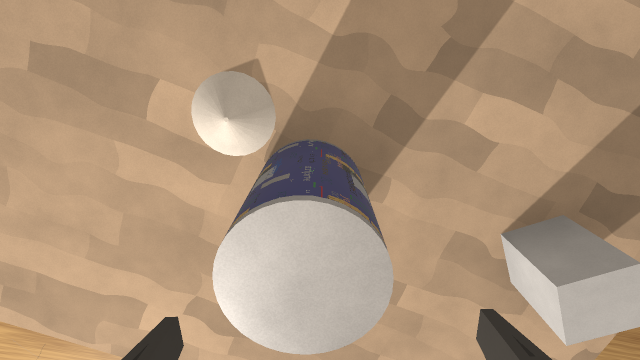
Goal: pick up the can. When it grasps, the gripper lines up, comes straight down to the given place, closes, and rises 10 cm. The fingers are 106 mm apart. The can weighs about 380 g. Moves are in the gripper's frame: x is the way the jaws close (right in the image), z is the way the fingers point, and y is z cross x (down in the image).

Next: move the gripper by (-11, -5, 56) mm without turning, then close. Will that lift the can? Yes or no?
Yes

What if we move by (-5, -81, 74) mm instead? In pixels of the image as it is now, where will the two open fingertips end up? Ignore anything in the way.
(202, 84) and (420, 77)

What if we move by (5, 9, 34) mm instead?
(224, 291) and (455, 285)
